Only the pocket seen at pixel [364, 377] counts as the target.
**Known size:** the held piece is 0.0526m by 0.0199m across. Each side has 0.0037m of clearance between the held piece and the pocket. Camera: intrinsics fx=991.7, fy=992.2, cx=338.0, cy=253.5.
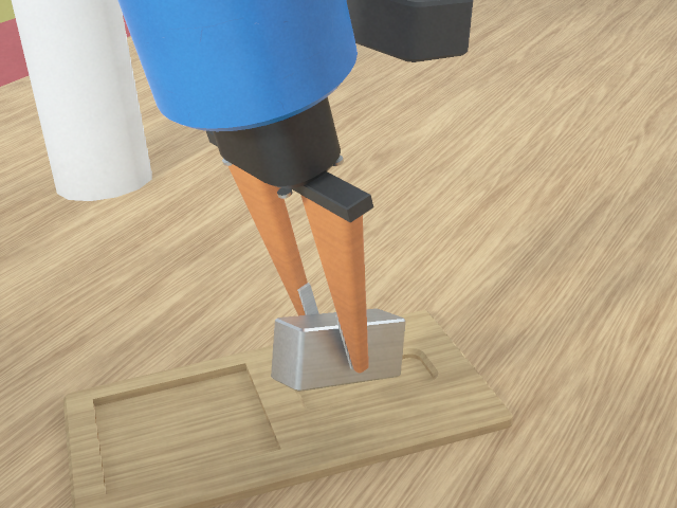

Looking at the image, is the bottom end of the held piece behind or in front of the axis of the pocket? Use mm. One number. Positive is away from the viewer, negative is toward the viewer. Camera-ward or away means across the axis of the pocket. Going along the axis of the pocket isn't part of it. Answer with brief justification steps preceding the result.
Leading end at [337, 377], pocket at [364, 377]
Gap along the axis ≈ 29.2 mm
Pushed straight in, it lands at [343, 436]
Its miss has a component of 56.5 px toward the viewer
Scale that way ≈ 1.33 px/mm
Offset = 56.5 / 1.33 = 42.5 mm
Answer: -42.5
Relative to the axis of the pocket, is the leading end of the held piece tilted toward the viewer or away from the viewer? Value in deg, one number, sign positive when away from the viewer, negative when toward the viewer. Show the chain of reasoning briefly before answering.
Leading end at [337, 377]
10 mm back along its center line: [339, 353]
If it were straight, that would be at [334, 356]
The difference has a component of 3.6 px away from the viewer
At about 1.33 px/mm, that's 3.6 / 1.33 = 2.7 mm
Its top leans asin(2.7 / 10) = 16° that way, so its leading end points toward the viewer
Answer: -16
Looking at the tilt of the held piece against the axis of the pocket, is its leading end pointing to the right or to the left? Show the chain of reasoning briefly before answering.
Leading end at [337, 377]
10 mm back along its center line: [339, 353]
If it were straight, that would be at [334, 356]
The difference has a component of 4.5 px to the right
At about 2.51 px/mm, that's 4.5 / 2.51 = 1.8 mm
Its top leans asin(1.8 / 10) = 10° that way, so its leading end points to the left
Answer: Left
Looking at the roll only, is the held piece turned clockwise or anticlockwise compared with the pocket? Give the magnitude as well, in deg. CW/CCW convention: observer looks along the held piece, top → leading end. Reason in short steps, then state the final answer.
Across its leading end, its midline runs from [284, 385] to [385, 370]
Matched to the pocket, that would run from [275, 378] to [396, 376]
So it's rolled about 20° anticlockwise
Answer: Anticlockwise, 20 degrees
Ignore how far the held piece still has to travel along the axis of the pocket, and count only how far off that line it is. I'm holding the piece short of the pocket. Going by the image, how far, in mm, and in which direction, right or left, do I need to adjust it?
11.7 mm, right
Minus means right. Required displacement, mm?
-11.7 mm
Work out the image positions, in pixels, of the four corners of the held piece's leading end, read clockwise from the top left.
[271, 378], [372, 364], [399, 376], [297, 391]
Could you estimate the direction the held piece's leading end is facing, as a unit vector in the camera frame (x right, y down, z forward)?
[-0.08, 0.98, 0.17]
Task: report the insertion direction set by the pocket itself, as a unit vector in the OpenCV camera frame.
[0.09, 0.89, 0.44]
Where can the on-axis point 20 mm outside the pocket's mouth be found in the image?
[361, 339]
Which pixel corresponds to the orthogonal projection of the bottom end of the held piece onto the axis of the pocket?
[359, 321]
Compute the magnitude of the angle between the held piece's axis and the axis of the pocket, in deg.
19 degrees
